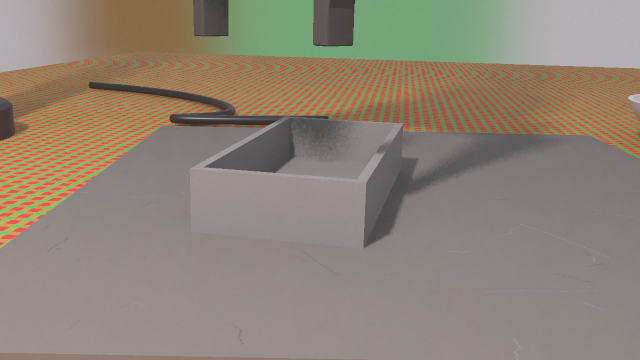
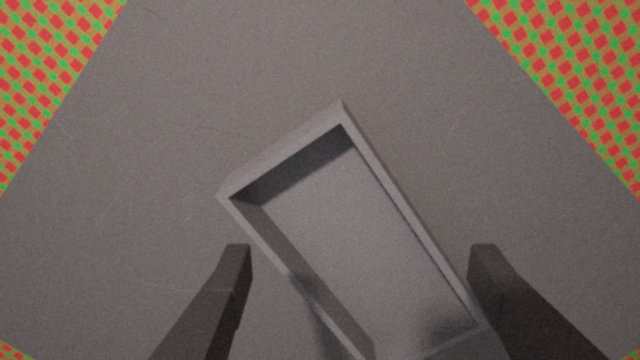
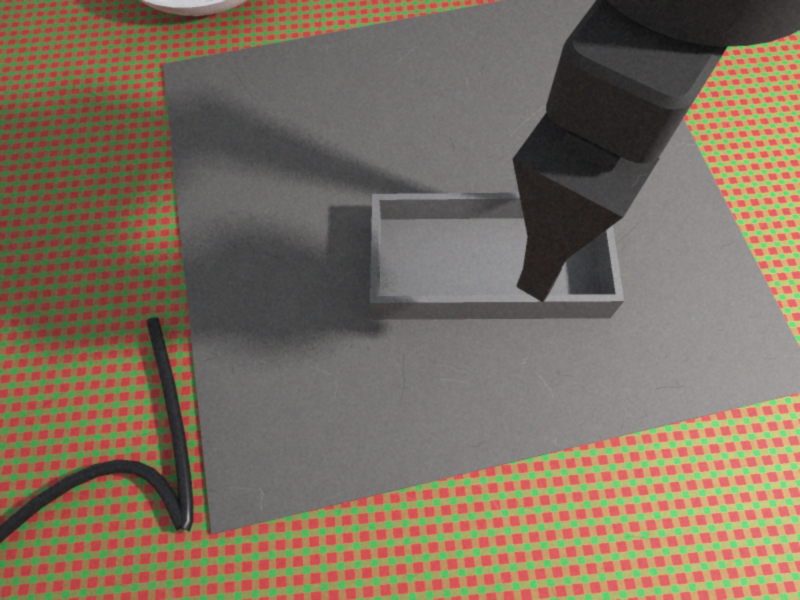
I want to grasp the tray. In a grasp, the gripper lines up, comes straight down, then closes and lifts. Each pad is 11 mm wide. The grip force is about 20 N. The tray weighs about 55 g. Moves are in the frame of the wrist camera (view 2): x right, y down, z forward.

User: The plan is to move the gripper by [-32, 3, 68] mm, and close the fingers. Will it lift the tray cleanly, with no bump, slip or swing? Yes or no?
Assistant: Yes

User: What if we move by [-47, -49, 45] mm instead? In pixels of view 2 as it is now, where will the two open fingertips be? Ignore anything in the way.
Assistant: [163, 128] and [321, 128]
